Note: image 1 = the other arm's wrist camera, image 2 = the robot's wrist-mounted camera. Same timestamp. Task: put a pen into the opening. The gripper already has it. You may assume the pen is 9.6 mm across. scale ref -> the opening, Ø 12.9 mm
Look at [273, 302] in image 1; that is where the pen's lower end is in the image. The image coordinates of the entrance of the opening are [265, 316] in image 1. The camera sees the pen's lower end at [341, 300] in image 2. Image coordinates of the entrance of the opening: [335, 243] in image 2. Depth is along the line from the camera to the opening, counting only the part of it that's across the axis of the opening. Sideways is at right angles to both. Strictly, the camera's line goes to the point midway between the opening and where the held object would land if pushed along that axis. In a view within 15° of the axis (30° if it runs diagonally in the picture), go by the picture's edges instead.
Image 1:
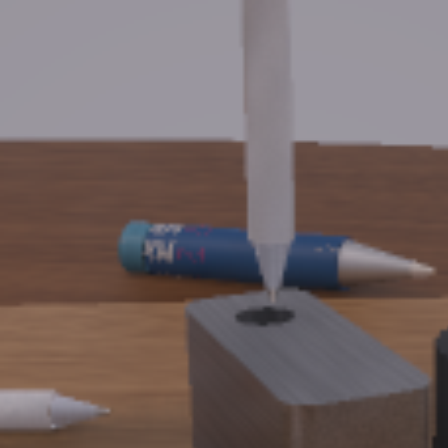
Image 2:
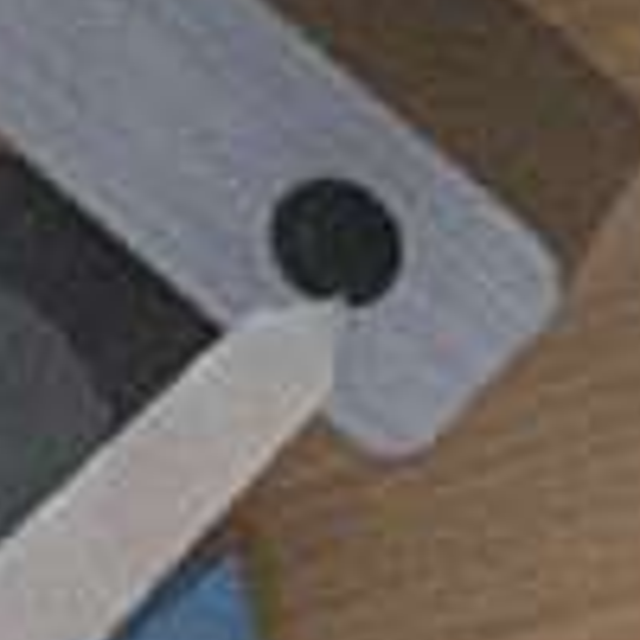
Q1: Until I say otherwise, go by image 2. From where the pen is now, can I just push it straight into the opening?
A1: No. Swing the pen's rear end 3 deg to the right, pivoting on its leading end. Shift the pen 4 mm to the left and 3 mm toward the viewer. Then slide it straight in.
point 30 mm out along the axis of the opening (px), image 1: [259, 173]
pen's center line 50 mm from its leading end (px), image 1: [267, 66]
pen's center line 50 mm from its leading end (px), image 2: [85, 559]
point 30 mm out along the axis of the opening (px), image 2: [207, 391]
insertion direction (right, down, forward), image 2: [0.43, -0.44, 0.79]
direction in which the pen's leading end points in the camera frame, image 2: [0.47, -0.40, 0.79]
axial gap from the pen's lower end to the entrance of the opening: 2 mm
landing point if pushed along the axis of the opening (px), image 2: [347, 293]
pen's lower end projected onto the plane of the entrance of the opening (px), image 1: [273, 309]

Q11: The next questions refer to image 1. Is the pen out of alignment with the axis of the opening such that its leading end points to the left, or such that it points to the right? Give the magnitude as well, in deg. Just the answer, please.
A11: left, 1 deg
